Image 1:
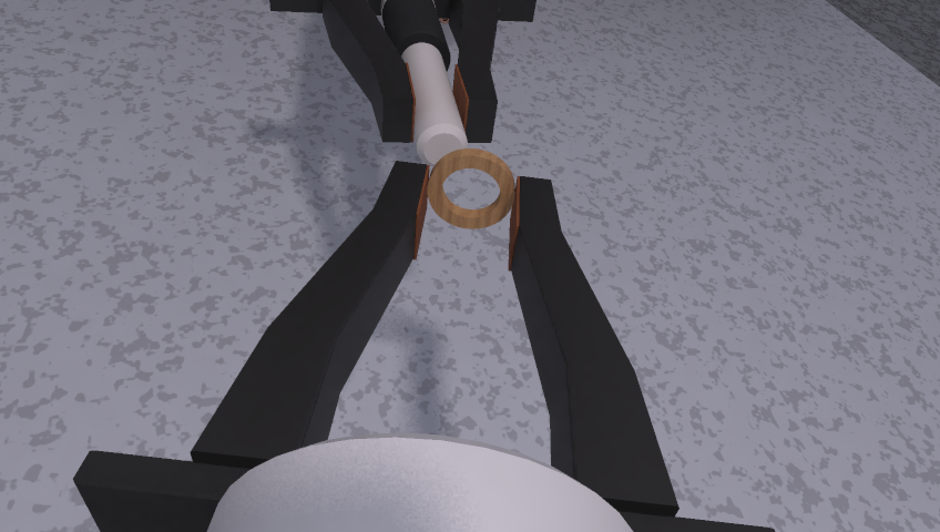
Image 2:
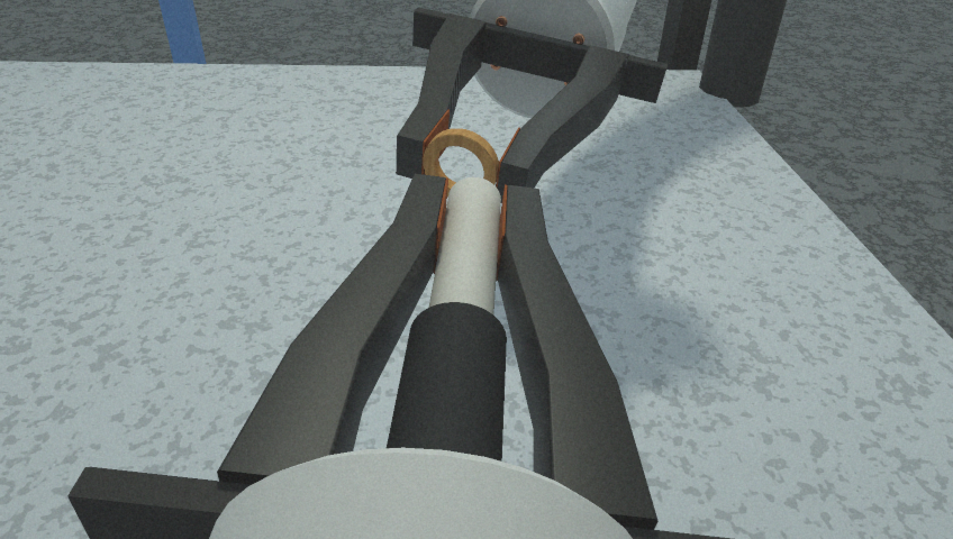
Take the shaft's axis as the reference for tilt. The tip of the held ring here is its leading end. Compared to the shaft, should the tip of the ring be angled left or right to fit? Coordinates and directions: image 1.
Left.

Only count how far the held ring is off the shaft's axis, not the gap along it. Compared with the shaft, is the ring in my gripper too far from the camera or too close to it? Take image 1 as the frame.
It's too far from the camera.

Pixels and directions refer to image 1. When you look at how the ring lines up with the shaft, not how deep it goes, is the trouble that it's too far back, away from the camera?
Yes

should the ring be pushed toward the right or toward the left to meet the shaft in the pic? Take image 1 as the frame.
toward the left

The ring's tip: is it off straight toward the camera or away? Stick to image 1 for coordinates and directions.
Away, by 7°.

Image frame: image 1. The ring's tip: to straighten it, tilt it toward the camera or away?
Toward, by 7°.
